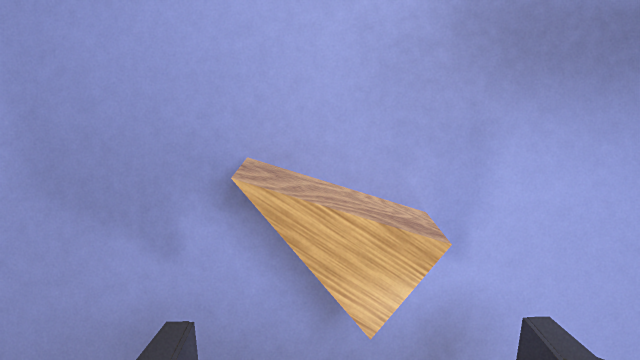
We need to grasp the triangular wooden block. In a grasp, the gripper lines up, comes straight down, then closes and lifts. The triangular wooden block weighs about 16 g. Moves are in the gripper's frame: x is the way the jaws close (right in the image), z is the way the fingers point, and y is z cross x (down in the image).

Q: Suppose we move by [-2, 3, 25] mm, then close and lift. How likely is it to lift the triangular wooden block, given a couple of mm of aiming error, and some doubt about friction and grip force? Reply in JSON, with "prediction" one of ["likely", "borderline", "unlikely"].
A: {"prediction": "borderline"}

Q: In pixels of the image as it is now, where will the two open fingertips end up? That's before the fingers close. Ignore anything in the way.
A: [213, 307] and [472, 304]

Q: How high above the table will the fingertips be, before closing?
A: 6 mm
